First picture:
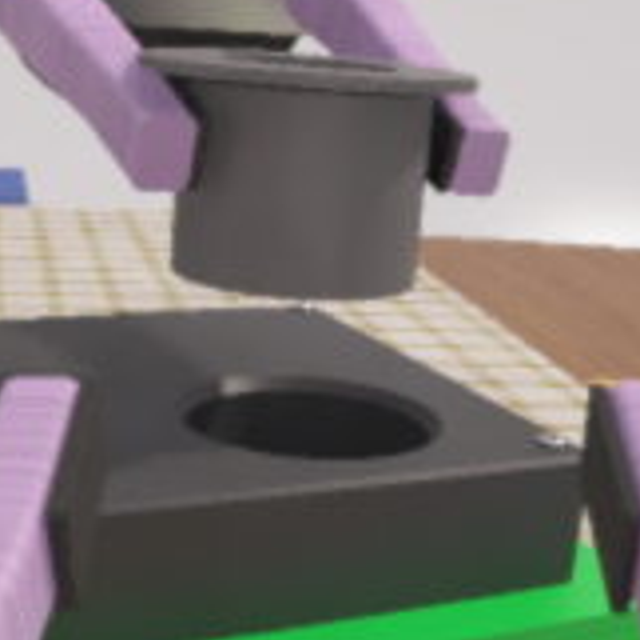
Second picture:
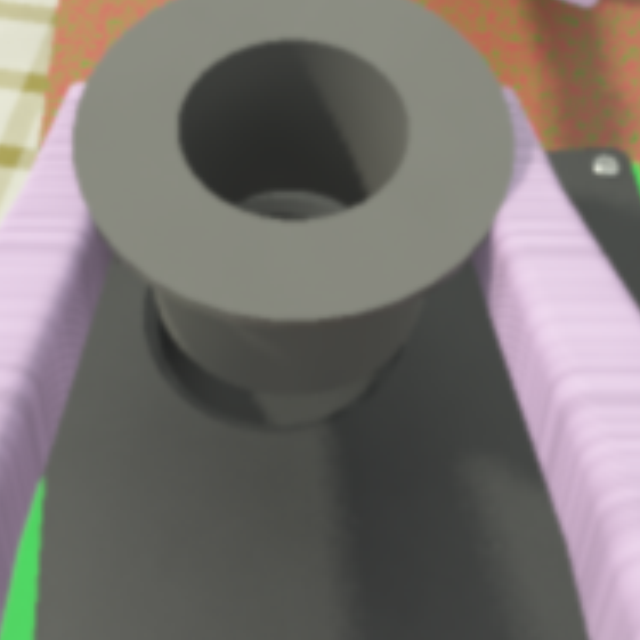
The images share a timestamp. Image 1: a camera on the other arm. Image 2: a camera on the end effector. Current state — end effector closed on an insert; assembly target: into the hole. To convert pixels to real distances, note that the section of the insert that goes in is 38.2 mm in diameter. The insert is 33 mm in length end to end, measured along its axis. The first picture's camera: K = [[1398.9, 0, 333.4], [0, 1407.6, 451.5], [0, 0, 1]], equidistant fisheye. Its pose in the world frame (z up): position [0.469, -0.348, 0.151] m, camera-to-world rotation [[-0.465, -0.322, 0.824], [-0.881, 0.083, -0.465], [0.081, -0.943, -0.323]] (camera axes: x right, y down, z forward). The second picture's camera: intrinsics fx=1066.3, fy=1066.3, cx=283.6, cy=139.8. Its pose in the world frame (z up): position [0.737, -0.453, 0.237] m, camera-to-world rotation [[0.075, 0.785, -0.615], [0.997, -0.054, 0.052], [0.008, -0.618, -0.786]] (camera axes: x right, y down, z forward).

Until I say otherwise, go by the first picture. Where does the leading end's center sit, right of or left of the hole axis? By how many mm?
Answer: 4.1 mm left
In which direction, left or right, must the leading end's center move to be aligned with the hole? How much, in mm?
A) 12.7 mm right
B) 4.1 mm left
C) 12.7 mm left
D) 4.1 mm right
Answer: D
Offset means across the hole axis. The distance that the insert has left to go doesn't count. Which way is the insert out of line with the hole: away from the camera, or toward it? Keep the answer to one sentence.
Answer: It is out of line away from the camera.
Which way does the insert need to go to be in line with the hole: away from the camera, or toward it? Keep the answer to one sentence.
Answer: It needs to go toward the camera.
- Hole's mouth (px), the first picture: (308, 413)
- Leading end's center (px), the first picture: (292, 273)
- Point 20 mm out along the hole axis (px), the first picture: (318, 287)
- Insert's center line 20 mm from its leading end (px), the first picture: (302, 144)
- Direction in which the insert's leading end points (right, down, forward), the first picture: [-0.08, 0.94, 0.32]
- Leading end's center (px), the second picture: (290, 269)
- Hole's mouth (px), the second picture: (276, 306)
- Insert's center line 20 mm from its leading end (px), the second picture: (291, 186)
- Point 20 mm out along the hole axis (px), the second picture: (276, 237)
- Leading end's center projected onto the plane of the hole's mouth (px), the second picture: (288, 339)
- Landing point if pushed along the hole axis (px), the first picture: (282, 403)
